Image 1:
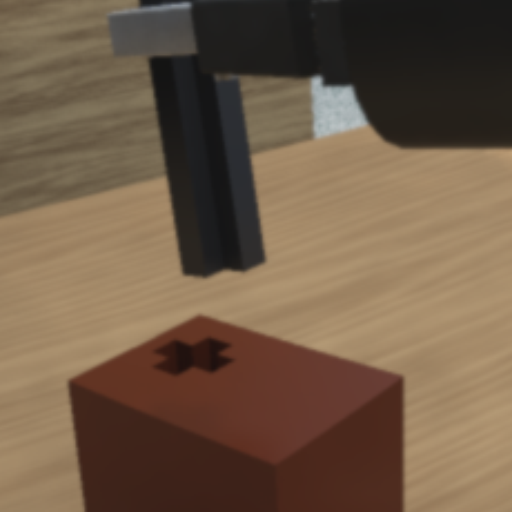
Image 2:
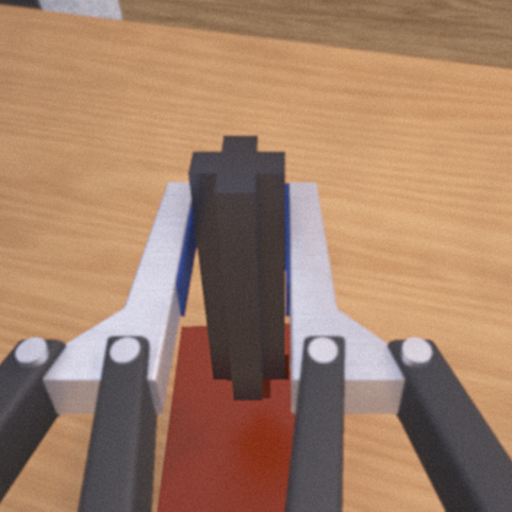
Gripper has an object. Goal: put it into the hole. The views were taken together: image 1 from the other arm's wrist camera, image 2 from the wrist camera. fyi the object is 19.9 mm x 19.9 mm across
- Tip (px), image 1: x=223, y=264
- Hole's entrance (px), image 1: x=192, y=355
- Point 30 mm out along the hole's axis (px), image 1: x=183, y=245
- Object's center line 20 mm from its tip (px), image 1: x=211, y=181
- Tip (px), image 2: x=249, y=367
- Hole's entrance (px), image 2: x=258, y=367
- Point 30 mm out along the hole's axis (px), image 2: x=251, y=321
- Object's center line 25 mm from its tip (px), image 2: x=246, y=310
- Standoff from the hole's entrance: 28 mm
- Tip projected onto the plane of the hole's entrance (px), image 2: x=256, y=407
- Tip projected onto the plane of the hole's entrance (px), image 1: x=231, y=370
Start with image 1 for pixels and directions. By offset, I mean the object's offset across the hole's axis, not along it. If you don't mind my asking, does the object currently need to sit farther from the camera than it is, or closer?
farther
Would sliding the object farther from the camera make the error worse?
No
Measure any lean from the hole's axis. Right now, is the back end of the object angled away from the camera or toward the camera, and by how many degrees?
Away from the camera, 7 degrees
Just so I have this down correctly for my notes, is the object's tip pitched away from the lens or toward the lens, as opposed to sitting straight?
Toward
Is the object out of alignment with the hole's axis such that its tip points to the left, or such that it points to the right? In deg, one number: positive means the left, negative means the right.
-4
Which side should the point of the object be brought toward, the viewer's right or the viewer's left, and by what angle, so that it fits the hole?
The viewer's left, 4°
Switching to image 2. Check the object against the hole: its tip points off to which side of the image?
Left
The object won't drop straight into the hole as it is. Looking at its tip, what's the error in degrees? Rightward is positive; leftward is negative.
-3°
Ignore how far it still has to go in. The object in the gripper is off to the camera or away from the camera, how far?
To the camera, 13 mm.
